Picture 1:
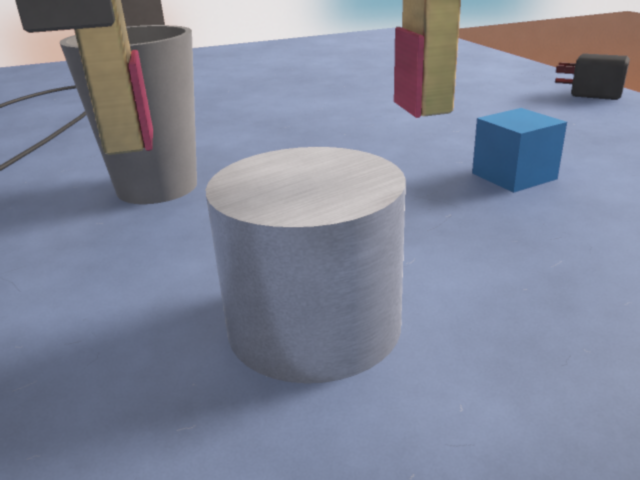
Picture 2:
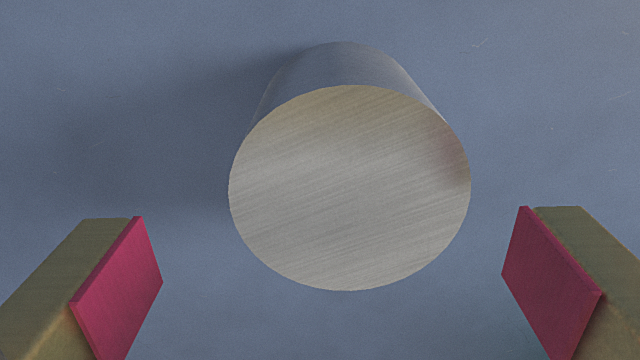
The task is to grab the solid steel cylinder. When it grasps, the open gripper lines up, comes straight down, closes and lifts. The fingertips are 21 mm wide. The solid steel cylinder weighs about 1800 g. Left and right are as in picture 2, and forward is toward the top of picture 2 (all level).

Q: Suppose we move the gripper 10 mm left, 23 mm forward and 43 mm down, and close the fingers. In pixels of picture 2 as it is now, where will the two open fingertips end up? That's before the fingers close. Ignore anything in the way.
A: (158, 103) and (433, 94)

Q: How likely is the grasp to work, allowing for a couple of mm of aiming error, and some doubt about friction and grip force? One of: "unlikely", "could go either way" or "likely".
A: unlikely
